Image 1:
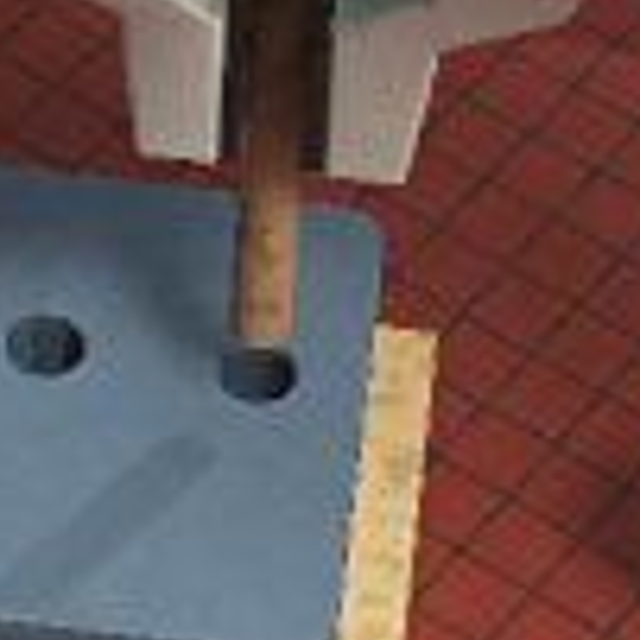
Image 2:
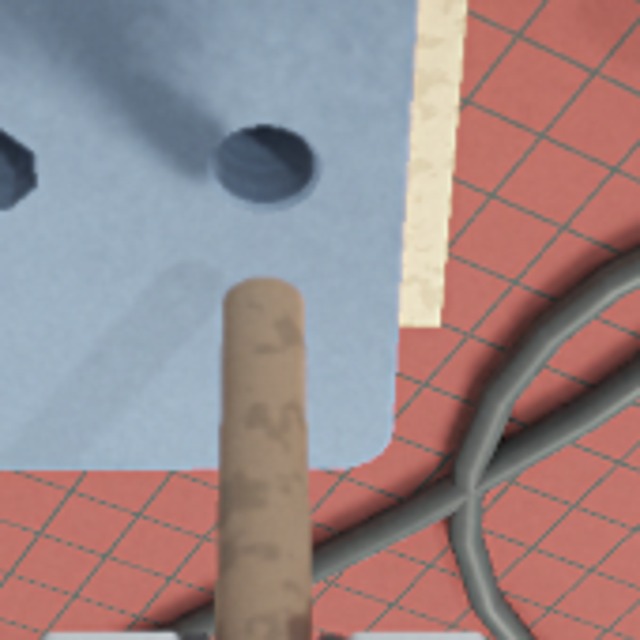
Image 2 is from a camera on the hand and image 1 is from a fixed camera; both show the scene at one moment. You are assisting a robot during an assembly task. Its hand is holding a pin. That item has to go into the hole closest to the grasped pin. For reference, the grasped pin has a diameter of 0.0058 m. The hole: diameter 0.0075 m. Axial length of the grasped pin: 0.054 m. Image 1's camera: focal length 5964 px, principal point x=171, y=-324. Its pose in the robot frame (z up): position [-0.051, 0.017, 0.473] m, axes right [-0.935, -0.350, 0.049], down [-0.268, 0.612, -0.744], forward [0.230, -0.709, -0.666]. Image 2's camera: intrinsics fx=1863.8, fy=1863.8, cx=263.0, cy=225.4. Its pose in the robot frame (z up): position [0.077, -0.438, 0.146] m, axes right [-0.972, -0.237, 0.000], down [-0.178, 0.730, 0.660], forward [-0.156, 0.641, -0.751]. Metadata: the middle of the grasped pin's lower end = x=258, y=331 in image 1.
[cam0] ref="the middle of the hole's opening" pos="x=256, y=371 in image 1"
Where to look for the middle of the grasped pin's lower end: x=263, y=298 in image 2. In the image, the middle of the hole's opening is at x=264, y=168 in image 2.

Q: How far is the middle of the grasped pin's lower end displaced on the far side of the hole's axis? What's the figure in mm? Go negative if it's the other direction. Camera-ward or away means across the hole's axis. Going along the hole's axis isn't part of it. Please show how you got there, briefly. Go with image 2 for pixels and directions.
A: Image 2: leading end at x=263, y=298, hole at x=264, y=168
Image 1: leading end at x=258, y=331, hole at x=256, y=371
Let g be the gap along the axis, d the offset away from image 2's camera, and s the offset to the right in image 2
s ≈ 0.0 mm
In image 2 it looks 9.1 mm out along the axis: 0.64 g + 0.77 d = 9.1
In image 1 it looks 3.8 mm out along the axis: 0.66 g - 0.75 d - 0.03 s = 3.8
Solving: g = 9.9 mm, d = 3.6 mm
So: +3.6

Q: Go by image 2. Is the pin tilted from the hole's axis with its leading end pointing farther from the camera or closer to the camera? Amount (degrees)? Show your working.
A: If it were straight, the pin would be seen about 44° from end-on
It's seen about 44° from end-on
Its rear end leans 44 - 44 = 0°
So: 0°

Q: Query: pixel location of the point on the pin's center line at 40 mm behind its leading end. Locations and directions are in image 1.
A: x=284, y=34

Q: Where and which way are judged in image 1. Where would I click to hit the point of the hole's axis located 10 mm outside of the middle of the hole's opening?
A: x=262, y=301

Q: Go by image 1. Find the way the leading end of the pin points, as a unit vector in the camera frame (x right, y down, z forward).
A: [-0.05, 0.74, 0.67]

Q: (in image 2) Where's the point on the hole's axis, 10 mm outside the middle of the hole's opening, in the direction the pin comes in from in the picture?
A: x=264, y=260

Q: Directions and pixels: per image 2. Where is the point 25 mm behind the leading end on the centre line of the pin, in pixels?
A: x=263, y=582

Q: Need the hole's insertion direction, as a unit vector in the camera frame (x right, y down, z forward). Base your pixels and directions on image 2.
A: [0.00, -0.66, 0.75]

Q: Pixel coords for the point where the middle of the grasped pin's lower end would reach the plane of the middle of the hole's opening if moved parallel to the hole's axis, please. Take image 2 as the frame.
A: x=263, y=207

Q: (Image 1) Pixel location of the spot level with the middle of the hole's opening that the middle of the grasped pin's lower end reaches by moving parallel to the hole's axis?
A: x=252, y=399
